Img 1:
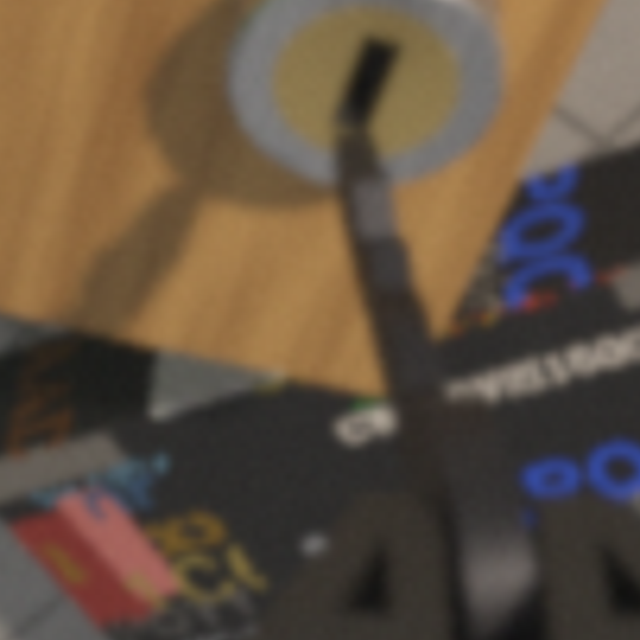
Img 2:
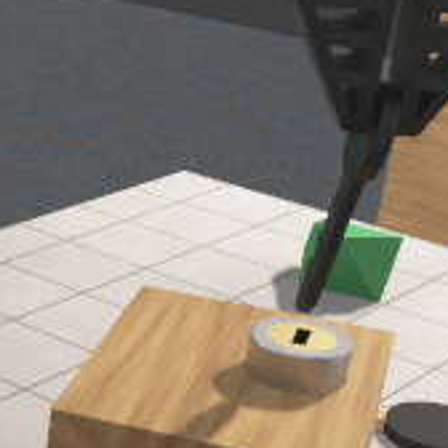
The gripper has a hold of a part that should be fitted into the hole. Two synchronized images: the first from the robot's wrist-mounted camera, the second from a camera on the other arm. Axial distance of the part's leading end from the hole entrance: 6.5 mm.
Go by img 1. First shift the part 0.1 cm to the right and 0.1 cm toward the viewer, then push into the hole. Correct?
Not yet. Swing the part's tail end 10° to the left, pivoting on its tip. Twist it 17° clockwise, as seen from its tail end. Then make that move, and slide it straight in.
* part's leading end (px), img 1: [350, 143]
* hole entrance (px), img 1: [366, 84]
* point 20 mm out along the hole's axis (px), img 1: [366, 261]
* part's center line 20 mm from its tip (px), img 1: [401, 331]
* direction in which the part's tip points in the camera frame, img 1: [-0.18, -0.65, 0.73]
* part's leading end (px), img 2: [301, 309]
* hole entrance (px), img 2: [301, 336]
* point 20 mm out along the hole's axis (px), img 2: [317, 249]
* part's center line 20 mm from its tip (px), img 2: [335, 222]
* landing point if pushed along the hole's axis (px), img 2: [296, 337]
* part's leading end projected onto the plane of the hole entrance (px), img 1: [350, 90]
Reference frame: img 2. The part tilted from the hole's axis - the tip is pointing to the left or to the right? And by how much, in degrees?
10° left
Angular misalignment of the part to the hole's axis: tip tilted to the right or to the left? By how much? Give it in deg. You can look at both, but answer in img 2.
10° left
